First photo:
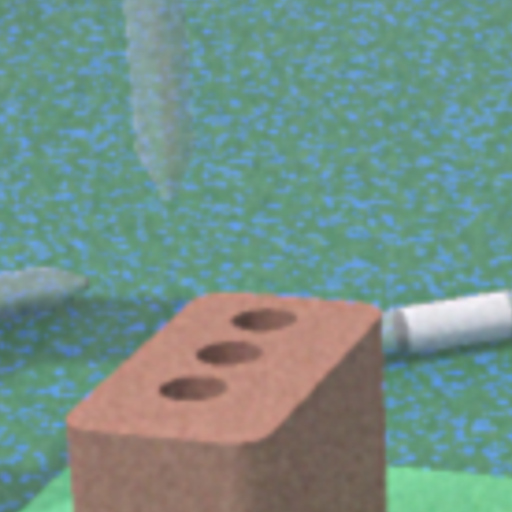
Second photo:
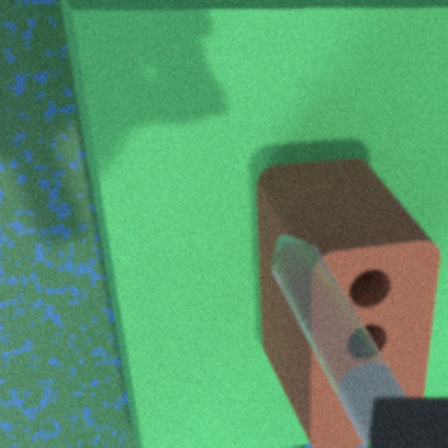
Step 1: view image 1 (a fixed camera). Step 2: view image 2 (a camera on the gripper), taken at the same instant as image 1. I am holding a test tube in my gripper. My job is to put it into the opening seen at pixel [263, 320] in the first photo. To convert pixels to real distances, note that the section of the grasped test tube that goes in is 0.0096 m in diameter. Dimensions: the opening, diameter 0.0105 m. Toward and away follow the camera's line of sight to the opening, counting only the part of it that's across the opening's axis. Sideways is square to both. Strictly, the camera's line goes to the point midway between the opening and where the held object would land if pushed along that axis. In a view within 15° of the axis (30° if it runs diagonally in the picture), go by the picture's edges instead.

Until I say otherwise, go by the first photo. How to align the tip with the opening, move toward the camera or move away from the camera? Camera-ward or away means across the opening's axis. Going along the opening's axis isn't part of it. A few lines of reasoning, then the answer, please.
The first photo: tip at [169, 197], opening at [263, 320]
The second photo: tip at [283, 240], opening at [370, 288]
Let g be the gap along the axis, d the offset away from the first photo's camera, and s the offset to the right in the first photo
s ≈ -14.1 mm
In the first photo it looks 21.0 mm out along the axis: 0.94 g + 0.34 d = 21.0
In the second photo it looks -17.3 mm out along the axis: 0.63 g - 0.77 d + 0.14 s = -17.3
Solving: g = 11.7 mm, d = 29.5 mm
Answer: Toward
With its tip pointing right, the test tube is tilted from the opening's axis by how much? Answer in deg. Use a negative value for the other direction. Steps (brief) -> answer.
Tip at [169, 197]
30 mm back along its center line: [155, 22]
If it were straight, that would be at [159, 21]
The difference has a component of 3.8 px left
At about 6.23 px/mm, that's 3.8 / 6.23 = 0.6 mm
Its tail end leans asin(0.6 / 30) = 1° that way, so its tip points right
Answer: 1
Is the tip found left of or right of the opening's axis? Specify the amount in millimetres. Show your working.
Tip at [169, 197], opening at [263, 320]
Gap along the axis ≈ 11.7 mm
Pushed straight in, it lands at [173, 263]
Its miss has a component of 87.3 px left
Scale that way ≈ 6.2 px/mm
Offset = 87.3 / 6.2 = 14.1 mm
Answer: 14.1 mm left
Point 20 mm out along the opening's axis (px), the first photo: [258, 200]
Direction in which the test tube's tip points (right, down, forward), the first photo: [0.02, 0.93, 0.36]
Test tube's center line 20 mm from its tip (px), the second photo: [315, 296]
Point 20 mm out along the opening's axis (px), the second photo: [403, 336]
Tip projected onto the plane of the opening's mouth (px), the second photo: [266, 212]
